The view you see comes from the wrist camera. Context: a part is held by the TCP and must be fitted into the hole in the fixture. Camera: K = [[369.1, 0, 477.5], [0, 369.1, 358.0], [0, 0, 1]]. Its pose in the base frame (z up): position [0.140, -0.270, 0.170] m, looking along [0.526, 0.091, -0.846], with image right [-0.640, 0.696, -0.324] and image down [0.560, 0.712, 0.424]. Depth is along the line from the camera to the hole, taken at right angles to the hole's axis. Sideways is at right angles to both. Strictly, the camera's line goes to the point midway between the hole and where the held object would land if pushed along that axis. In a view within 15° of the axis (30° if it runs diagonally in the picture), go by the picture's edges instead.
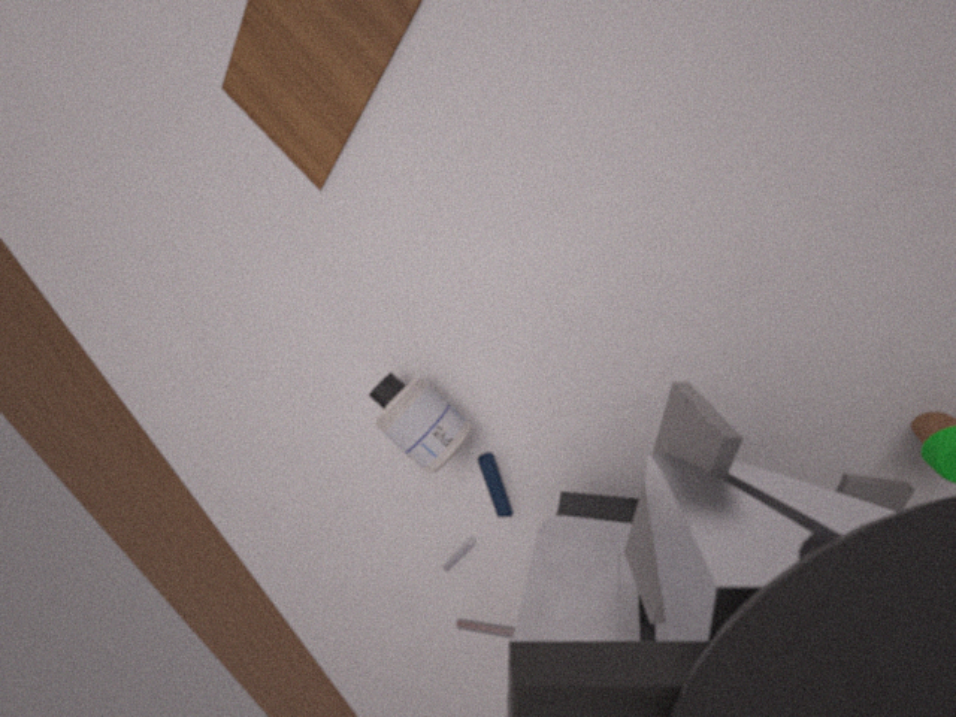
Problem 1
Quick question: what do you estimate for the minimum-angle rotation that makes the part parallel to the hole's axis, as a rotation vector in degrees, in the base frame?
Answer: [1, -1, 12]
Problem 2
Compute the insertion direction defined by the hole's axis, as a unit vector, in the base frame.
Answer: [0.58, 0.81, 0.00]
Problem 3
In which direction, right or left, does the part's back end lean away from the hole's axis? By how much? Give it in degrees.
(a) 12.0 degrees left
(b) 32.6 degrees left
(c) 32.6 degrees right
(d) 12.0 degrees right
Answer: d
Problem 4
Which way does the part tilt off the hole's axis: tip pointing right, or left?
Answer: left
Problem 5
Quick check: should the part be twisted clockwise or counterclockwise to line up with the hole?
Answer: clockwise
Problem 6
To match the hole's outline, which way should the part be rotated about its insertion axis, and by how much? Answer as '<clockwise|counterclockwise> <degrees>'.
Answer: clockwise 18.8
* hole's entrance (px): (646, 605)
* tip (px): (642, 585)
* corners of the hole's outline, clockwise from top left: (637, 572), (651, 574), (656, 644), (640, 640)
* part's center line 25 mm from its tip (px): (660, 532)
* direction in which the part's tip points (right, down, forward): [0.00, 0.89, 0.46]
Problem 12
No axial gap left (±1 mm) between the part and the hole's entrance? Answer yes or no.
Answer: no
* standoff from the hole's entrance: 9 mm
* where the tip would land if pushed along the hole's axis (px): (643, 604)
